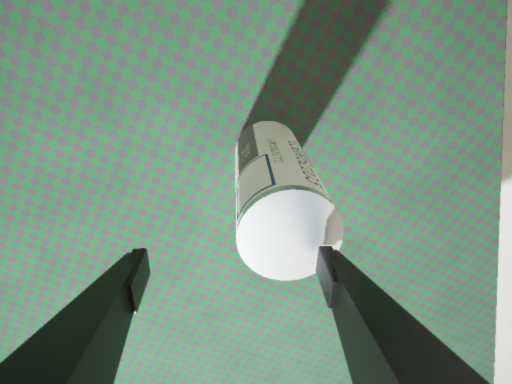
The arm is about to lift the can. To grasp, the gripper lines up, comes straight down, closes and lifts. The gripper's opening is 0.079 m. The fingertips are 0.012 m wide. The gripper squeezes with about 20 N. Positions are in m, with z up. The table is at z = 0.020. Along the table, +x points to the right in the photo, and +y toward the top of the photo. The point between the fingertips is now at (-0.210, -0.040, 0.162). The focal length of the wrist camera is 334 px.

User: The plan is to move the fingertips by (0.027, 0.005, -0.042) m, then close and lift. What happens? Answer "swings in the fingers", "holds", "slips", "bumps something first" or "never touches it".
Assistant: holds
